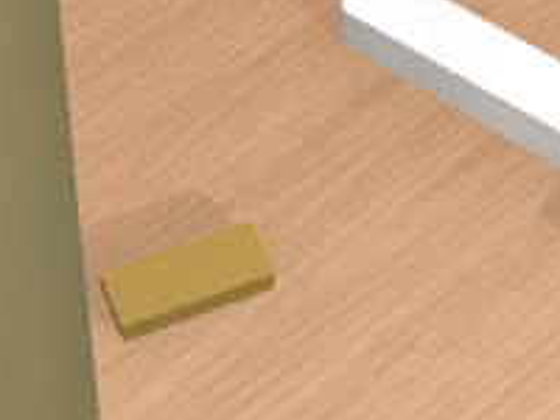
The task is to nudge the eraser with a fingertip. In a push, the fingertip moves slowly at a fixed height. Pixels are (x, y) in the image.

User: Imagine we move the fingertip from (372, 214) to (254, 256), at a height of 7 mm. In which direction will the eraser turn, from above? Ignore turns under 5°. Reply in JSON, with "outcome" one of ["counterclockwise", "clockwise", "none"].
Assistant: {"outcome": "none"}
